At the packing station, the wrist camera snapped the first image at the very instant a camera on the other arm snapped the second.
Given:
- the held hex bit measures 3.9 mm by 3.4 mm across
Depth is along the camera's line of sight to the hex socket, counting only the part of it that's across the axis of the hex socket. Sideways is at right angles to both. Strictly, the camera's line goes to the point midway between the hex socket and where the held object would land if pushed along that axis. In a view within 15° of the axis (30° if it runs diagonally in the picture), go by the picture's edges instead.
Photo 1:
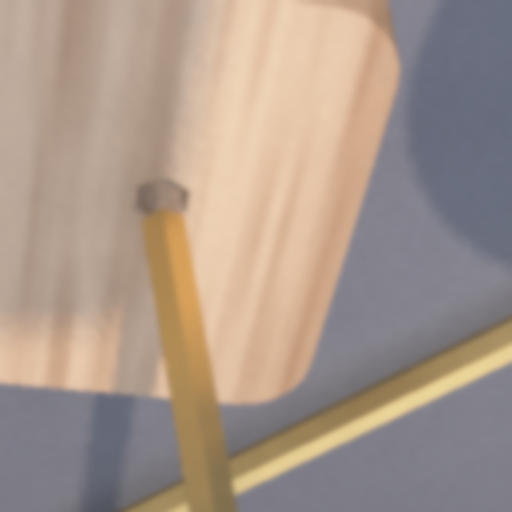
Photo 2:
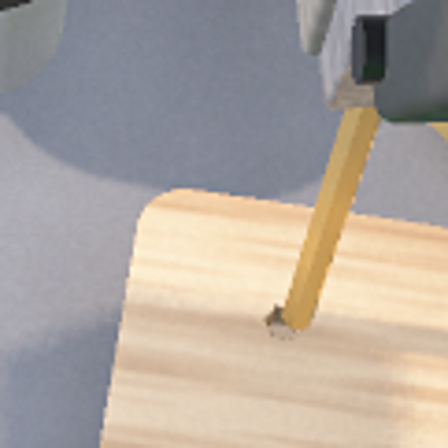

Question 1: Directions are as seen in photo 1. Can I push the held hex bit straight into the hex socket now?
No. Swing the held hex bit's tail end 5 deg left, pivoting on its tip. Turn it 13 deg clockwise, as seen from its tail end. Shift the held hex bit 1.2 mm toward the camera. Then guide it straight in.
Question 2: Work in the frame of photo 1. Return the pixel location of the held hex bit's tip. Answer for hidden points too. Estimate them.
(163,225)
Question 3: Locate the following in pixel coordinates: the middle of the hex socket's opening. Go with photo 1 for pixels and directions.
(162,201)
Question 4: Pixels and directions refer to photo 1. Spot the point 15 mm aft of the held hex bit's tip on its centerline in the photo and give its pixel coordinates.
(188,368)
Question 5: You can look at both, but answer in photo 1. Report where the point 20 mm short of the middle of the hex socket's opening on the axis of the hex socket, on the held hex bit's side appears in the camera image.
(173,394)
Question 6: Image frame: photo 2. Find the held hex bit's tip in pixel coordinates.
(297,317)
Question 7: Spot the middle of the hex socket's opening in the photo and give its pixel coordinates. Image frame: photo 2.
(285,321)
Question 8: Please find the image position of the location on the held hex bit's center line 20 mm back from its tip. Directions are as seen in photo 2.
(328,220)
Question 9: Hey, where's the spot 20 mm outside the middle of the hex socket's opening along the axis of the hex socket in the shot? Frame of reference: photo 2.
(313,240)
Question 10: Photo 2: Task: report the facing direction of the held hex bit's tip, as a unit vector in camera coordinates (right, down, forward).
[0.01, 0.37, 0.93]
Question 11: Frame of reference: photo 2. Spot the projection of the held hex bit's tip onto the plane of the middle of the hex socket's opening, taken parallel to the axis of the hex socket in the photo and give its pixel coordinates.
(295,321)
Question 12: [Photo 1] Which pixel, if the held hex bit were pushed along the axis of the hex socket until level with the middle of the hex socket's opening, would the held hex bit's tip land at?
(162,214)
